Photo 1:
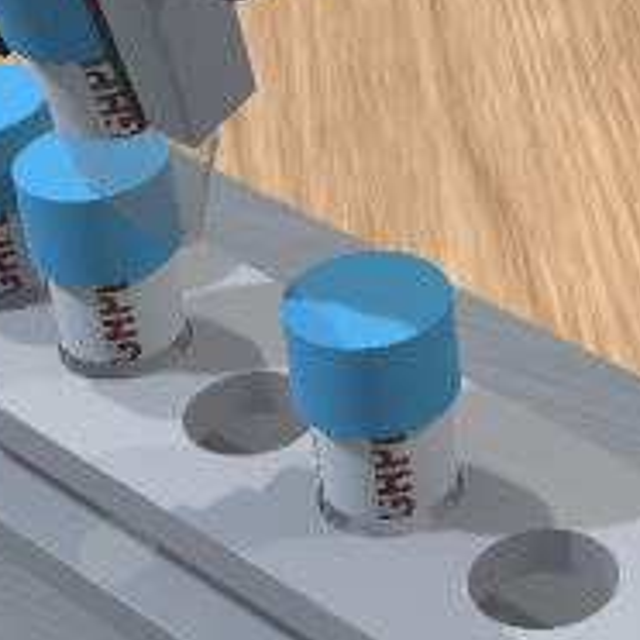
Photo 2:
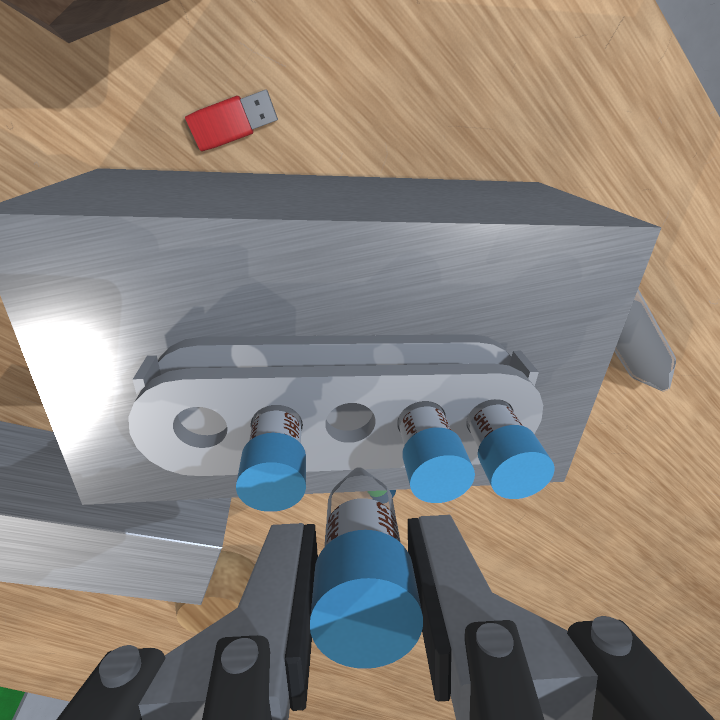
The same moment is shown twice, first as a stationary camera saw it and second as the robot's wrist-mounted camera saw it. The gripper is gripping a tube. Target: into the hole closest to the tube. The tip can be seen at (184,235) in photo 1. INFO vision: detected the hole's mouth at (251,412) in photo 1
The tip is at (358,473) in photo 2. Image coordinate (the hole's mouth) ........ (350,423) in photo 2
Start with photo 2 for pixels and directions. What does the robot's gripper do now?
Tilt the tube's back end 3 degrees to the right and 15 degrees further from the camera, pivoting on its tip. Move the tube 5.4 mm further from the camera. Then push it straight in.
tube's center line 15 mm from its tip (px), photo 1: (143,137)
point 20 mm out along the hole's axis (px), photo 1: (228,268)
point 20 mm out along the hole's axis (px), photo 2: (356,468)
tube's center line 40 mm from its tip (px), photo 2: (365,596)
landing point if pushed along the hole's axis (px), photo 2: (349,409)
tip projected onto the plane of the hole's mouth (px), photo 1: (218,436)
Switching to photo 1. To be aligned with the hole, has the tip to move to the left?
no
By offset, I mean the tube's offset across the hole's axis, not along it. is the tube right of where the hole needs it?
no
